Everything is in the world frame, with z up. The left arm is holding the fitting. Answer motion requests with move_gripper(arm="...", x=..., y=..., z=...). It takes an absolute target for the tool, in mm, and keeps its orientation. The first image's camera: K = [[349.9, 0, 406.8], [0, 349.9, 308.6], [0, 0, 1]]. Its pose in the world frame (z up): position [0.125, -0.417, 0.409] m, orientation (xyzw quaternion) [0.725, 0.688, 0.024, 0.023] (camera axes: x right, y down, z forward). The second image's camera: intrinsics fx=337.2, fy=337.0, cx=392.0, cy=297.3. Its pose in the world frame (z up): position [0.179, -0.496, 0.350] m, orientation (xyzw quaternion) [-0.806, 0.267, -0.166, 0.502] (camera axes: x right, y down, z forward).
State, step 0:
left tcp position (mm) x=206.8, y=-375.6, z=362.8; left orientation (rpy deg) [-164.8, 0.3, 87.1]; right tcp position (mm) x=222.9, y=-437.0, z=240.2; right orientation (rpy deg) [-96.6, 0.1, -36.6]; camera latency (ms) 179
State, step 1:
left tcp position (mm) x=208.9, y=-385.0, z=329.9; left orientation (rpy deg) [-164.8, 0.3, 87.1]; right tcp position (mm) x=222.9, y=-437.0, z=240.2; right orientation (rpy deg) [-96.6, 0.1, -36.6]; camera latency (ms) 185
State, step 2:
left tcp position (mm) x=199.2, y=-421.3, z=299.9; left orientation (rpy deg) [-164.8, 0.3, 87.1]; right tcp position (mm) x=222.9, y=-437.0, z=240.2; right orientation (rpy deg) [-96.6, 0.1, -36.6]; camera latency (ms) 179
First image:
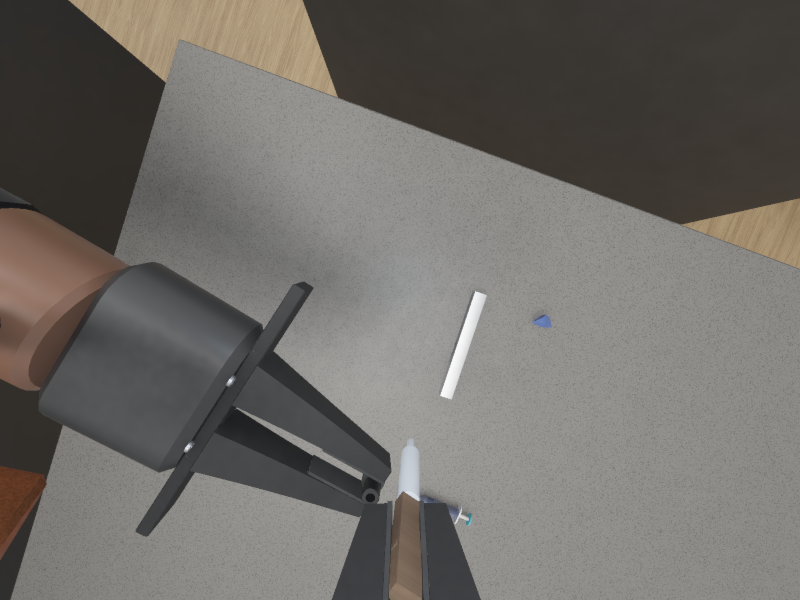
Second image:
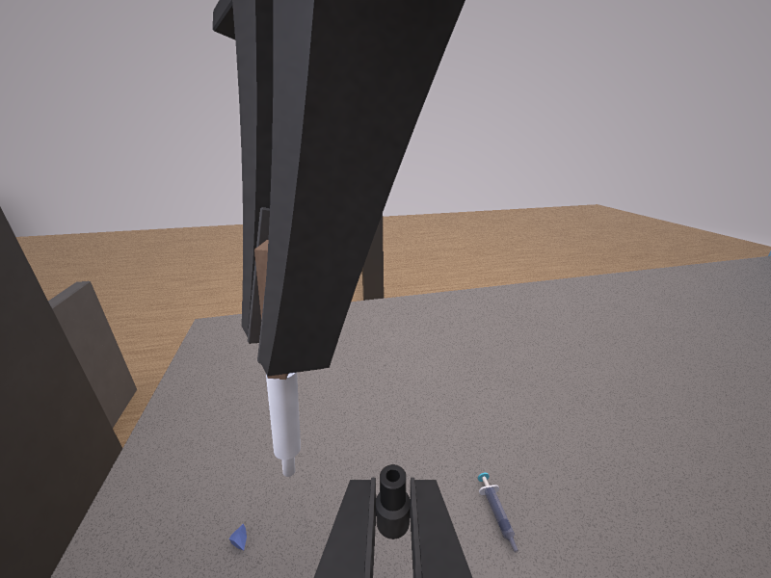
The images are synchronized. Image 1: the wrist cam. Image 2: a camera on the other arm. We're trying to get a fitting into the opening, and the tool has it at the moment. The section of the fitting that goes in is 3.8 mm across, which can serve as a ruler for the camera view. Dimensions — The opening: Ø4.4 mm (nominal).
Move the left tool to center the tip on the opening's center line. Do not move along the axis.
move_gripper(arm="left", x=225.1, y=-441.5, z=299.9)
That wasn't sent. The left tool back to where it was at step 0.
move_gripper(arm="left", x=206.8, y=-375.6, z=362.8)
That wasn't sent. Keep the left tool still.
move_gripper(arm="left", x=199.2, y=-421.3, z=299.9)
